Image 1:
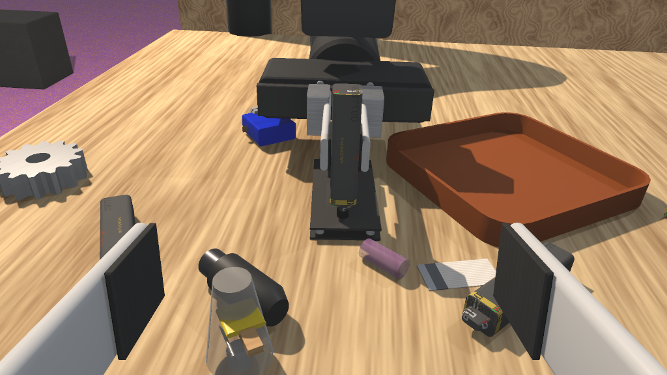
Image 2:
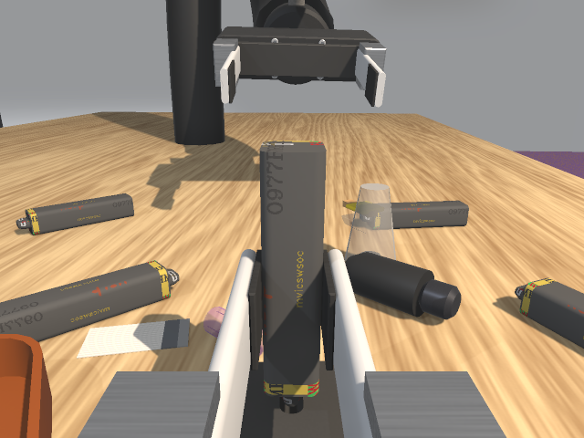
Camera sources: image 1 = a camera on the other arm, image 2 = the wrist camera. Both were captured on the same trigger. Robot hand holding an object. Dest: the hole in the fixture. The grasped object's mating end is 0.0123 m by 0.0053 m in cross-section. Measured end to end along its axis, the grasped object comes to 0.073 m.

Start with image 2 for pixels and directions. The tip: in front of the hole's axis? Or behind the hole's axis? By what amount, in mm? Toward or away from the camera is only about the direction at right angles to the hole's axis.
2 mm in front
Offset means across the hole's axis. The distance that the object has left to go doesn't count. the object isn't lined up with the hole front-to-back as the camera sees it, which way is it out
forward, toward the camera
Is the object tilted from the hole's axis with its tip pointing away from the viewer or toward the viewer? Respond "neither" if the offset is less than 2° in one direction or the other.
neither
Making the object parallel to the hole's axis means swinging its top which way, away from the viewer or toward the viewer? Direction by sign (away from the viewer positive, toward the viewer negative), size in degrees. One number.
0
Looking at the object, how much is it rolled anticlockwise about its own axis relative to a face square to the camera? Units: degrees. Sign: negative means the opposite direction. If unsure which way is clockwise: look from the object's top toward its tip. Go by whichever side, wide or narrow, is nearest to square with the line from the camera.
0
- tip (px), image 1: [342, 207]
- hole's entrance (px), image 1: [342, 212]
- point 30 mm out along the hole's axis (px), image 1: [344, 167]
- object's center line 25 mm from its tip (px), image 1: [344, 170]
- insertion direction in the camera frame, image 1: [-0.02, 0.86, 0.51]
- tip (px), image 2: [291, 395]
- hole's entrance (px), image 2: [291, 396]
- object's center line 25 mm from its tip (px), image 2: [291, 320]
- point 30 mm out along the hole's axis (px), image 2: [291, 306]
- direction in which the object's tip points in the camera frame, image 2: [-0.01, 0.95, 0.32]
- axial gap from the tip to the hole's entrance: 2 mm
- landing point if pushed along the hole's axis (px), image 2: [291, 400]
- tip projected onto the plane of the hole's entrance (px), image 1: [342, 210]
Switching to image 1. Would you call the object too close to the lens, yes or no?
No
